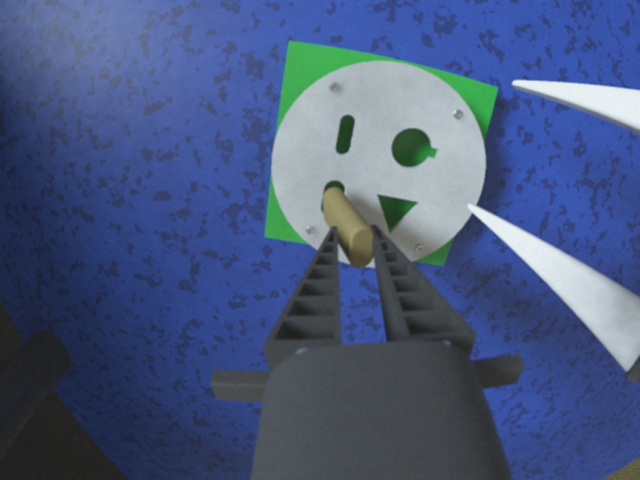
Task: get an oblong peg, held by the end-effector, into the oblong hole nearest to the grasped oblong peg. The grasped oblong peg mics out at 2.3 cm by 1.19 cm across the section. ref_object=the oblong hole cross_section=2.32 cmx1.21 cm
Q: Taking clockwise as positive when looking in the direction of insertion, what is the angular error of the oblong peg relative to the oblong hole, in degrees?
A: -12°

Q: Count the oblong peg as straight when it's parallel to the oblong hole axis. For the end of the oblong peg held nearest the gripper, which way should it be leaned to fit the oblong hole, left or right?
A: left

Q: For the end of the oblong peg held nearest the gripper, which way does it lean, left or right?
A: right

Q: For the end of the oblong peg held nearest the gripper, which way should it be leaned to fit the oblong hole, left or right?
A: left

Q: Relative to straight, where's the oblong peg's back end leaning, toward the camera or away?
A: It's leaning away from the camera.

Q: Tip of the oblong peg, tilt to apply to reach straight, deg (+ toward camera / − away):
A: -3°
